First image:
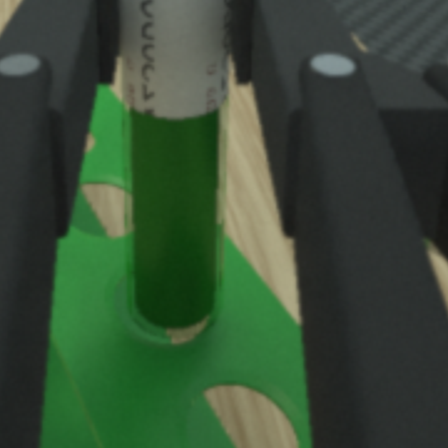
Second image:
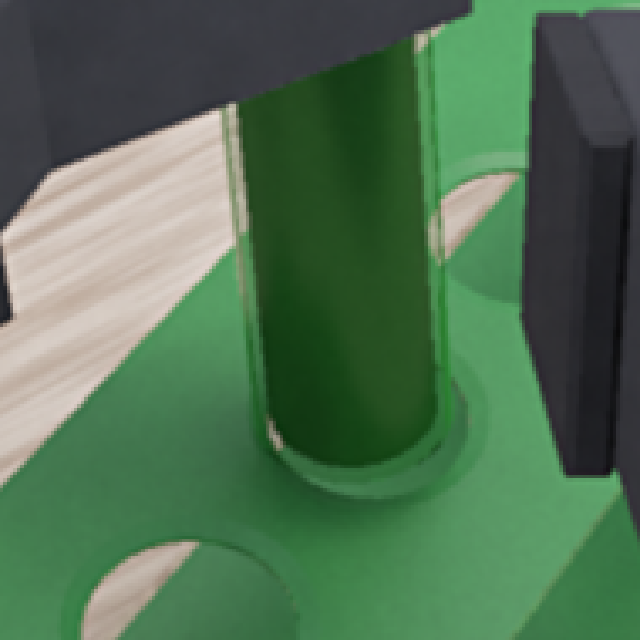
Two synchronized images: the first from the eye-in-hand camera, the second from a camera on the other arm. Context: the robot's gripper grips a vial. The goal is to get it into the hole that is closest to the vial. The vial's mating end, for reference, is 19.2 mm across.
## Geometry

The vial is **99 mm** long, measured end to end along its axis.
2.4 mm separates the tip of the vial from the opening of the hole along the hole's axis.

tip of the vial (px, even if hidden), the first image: [174, 303]
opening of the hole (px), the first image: [162, 299]
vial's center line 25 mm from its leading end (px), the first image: [174, 199]
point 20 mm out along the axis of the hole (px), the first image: [180, 220]
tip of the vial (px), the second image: [354, 421]
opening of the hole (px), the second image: [368, 411]
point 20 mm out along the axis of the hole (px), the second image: [376, 273]
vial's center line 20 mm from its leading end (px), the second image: [340, 258]
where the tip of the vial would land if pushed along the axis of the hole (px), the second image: [353, 437]
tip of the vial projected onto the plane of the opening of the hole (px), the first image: [172, 312]
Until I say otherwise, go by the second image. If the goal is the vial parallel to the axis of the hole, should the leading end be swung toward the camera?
no
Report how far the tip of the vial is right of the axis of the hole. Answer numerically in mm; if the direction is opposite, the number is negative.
-1.4
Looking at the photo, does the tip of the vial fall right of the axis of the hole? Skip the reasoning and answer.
no
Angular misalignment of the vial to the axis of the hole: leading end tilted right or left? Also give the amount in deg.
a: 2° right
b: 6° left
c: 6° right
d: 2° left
c
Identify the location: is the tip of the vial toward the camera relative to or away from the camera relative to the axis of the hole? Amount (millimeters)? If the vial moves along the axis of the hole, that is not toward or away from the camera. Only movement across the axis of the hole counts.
toward, 3.4 mm
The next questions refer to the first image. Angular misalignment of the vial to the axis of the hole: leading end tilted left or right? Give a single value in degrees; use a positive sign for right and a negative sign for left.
+10
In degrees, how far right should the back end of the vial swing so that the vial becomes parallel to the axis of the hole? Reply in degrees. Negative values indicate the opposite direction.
+10
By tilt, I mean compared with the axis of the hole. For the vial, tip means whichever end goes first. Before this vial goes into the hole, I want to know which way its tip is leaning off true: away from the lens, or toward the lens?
Away from the lens
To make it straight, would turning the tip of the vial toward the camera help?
Yes
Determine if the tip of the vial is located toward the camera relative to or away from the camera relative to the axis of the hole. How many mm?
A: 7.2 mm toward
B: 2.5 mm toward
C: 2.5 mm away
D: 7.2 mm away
B
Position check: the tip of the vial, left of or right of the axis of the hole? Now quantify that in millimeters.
right, 2.7 mm
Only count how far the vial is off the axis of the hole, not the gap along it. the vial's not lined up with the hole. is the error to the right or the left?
to the right
